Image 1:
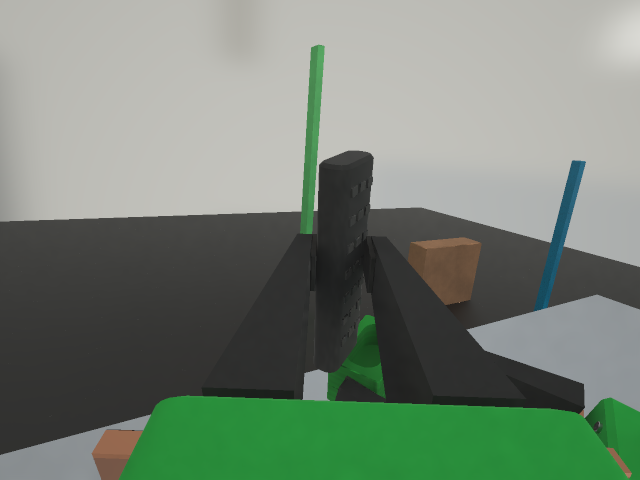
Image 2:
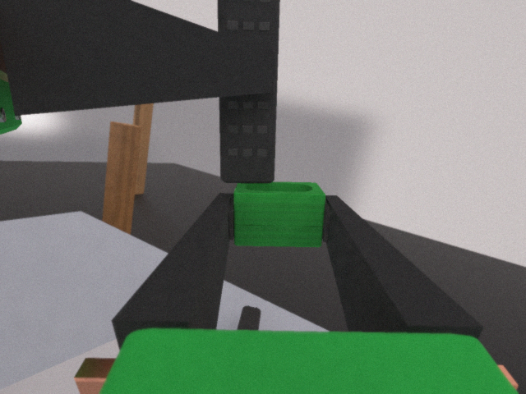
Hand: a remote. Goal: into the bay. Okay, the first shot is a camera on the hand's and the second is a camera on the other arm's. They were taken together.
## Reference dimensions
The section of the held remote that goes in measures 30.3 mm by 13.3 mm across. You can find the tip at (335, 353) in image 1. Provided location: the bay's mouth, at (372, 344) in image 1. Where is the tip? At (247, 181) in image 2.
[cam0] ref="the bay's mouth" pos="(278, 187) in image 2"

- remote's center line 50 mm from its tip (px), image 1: (341, 268)
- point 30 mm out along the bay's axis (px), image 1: (377, 296)
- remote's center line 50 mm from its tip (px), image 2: (248, 87)
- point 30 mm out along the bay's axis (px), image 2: (280, 128)
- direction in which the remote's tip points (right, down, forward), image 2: [-0.02, 0.96, 0.27]
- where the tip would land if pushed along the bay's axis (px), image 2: (247, 181)
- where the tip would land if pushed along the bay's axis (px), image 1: (335, 353)
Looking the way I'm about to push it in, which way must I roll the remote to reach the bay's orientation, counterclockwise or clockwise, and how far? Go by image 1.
Clockwise, 3°.
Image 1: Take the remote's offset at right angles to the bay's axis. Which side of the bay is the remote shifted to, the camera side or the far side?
The camera side, 10.7 mm.
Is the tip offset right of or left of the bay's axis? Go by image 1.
left
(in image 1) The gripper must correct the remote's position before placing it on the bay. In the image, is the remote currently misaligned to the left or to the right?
To the left
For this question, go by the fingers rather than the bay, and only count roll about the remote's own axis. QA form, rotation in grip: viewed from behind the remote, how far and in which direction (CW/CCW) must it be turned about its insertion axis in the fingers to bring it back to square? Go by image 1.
28° CCW
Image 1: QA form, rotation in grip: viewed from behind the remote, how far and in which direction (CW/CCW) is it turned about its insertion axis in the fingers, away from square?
28° CW
